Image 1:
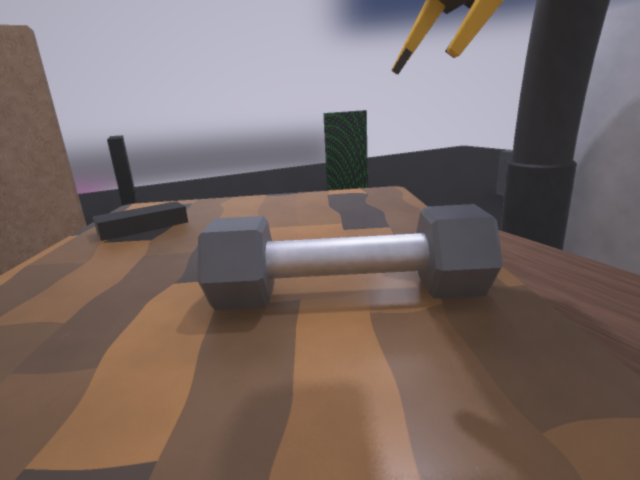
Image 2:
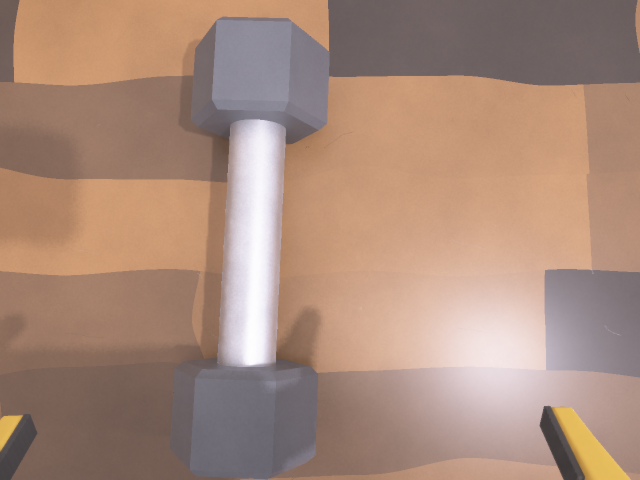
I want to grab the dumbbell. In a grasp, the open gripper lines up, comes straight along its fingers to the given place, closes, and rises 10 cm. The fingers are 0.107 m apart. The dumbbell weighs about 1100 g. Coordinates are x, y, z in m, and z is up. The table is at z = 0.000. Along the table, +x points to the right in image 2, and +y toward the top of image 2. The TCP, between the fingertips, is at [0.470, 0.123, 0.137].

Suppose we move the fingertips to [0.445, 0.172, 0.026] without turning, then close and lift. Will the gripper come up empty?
No
